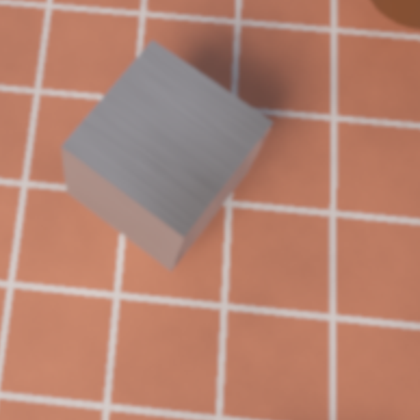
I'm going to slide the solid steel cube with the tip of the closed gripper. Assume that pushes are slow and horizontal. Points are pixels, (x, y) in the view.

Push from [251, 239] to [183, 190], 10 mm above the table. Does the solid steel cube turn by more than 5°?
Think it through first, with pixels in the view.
In the view, it goes mostly left.
The center of mass is at [162, 159]. Projected to the push's height, it's at [159, 172].
The push's line passes through the center of mass.
Pushing left, through the center of mass, slides it with almost no turn.
Answer: No
